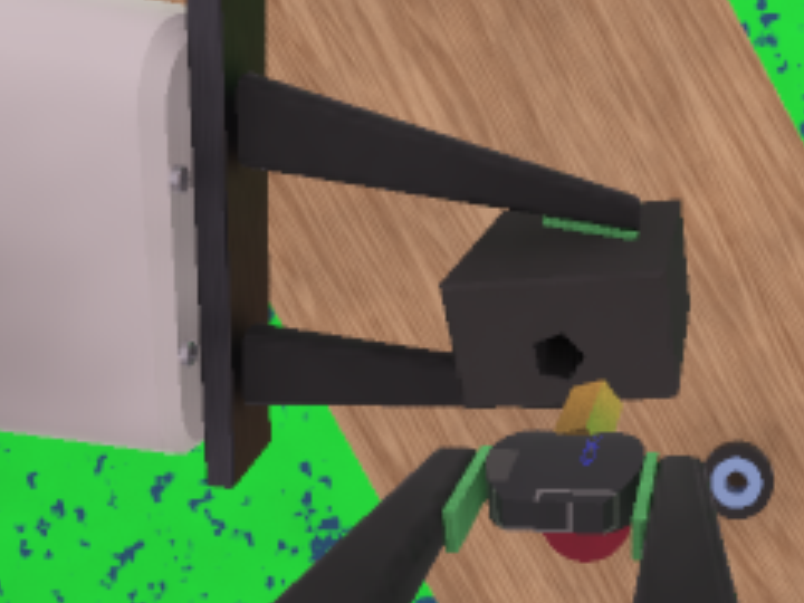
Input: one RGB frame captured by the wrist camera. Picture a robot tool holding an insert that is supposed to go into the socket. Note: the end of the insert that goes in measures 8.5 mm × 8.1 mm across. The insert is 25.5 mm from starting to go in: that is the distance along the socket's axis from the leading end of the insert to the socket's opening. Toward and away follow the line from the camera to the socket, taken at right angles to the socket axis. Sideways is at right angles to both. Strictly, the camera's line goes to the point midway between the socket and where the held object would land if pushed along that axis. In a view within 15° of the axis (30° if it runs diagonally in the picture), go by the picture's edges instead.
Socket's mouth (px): (557, 357)
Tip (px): (595, 402)
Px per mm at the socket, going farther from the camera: 4.8
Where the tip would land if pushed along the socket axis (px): (614, 342)
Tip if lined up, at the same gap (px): (531, 418)
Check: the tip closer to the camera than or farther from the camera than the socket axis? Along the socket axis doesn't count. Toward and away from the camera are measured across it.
Closer
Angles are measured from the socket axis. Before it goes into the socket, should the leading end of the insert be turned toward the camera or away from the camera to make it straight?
toward
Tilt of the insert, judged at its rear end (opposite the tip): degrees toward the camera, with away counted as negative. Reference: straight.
3.1°
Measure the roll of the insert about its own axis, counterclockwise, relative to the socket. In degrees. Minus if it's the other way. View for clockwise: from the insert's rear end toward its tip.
-5.8
